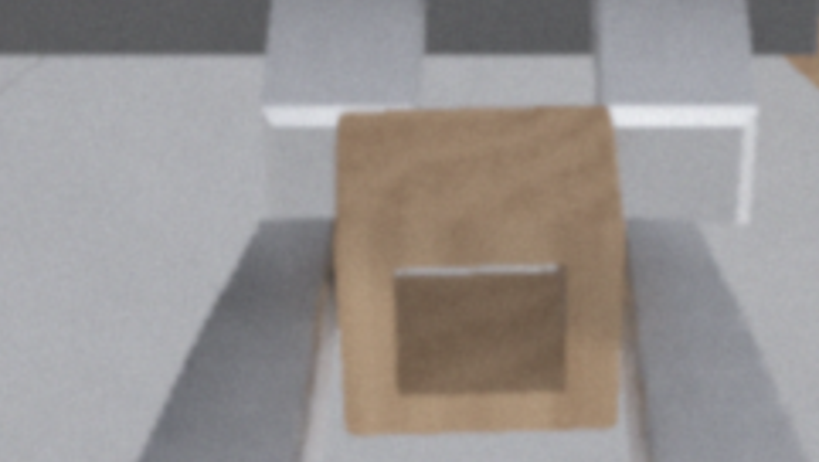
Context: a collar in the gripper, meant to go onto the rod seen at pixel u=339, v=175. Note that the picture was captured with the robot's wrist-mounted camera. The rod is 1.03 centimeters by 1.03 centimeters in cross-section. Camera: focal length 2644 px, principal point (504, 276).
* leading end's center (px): (475, 211)
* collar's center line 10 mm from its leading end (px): (479, 313)
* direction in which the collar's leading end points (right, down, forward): [-0.04, -0.66, 0.75]
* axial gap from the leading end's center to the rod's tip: 0.7 cm
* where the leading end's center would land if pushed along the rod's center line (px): (476, 148)
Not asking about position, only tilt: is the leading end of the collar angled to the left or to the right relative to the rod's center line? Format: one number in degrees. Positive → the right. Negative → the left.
-2
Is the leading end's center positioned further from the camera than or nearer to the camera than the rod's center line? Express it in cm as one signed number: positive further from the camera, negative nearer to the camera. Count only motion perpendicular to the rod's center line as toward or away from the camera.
-0.3
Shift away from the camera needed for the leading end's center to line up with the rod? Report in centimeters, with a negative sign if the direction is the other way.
+0.3
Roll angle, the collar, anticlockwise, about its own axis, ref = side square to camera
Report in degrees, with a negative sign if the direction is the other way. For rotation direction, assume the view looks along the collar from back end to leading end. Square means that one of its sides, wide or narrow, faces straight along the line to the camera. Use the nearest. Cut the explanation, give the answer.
-2
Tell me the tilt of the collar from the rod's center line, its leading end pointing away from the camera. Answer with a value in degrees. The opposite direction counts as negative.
0
